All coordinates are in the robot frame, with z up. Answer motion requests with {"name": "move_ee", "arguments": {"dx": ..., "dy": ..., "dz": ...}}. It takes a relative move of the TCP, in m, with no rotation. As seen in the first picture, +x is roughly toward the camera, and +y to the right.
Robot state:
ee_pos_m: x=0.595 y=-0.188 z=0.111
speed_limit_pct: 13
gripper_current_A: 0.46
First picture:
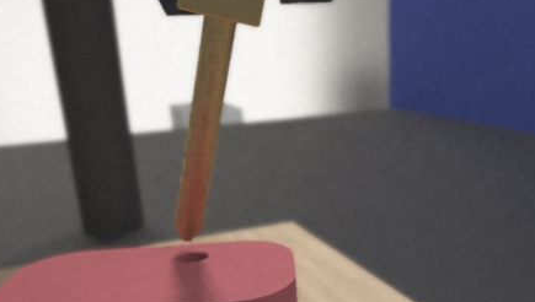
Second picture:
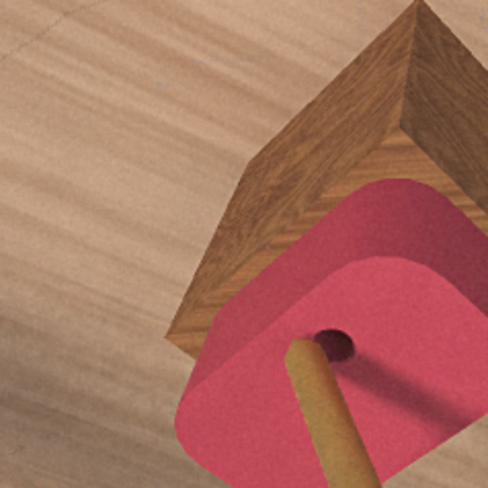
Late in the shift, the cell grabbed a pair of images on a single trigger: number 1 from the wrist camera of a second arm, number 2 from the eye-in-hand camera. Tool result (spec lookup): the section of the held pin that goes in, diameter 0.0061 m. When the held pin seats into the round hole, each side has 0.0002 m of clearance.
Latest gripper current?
0.46 A
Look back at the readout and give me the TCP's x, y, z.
x=0.595 y=-0.188 z=0.111
